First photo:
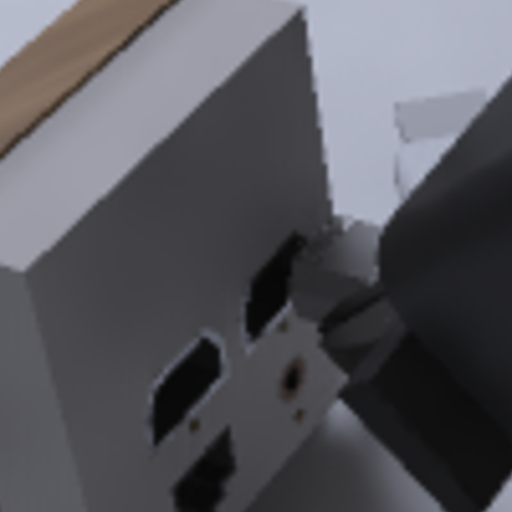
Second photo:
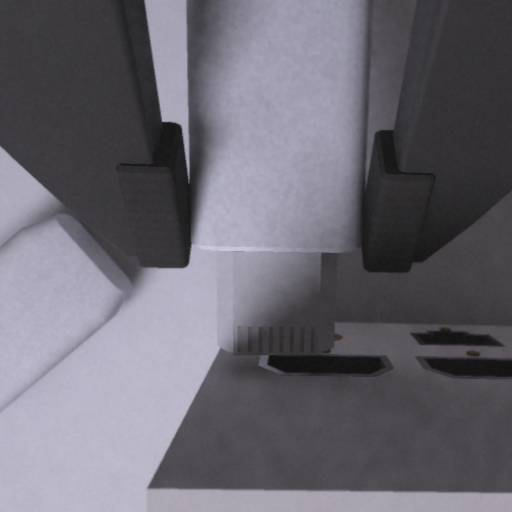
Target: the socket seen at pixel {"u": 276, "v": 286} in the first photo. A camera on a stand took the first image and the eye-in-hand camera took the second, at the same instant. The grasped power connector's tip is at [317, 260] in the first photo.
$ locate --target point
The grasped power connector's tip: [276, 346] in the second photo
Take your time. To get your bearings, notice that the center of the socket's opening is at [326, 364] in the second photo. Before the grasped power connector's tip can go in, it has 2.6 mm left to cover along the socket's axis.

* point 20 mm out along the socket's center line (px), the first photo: [397, 326]
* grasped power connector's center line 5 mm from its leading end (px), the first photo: [347, 267]
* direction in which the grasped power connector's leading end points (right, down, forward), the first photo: [-0.88, -0.22, 0.41]
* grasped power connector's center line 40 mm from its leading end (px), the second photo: [280, 34]
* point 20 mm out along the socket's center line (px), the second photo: [330, 220]
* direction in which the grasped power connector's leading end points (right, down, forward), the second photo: [-0.03, 0.97, 0.23]
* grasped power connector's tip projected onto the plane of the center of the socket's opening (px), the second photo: [275, 364]
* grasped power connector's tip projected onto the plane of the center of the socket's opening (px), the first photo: [302, 255]

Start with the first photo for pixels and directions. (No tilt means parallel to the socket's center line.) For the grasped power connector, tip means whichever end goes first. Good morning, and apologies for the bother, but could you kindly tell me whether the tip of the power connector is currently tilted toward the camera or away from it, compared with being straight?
Away

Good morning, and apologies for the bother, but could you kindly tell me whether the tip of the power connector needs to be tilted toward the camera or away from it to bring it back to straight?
Toward

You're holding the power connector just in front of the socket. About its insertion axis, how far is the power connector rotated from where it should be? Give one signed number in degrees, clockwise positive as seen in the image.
-2°

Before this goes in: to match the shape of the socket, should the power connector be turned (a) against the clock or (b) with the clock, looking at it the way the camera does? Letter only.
b

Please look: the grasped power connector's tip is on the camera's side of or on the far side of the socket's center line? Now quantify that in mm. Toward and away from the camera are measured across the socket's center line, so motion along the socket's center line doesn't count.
far side, 4.5 mm

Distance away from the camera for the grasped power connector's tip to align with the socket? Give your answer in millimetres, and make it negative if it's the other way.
-4.5

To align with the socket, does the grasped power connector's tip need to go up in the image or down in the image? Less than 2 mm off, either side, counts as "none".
down

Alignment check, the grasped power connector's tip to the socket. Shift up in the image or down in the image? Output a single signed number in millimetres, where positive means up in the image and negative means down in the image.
-5.4
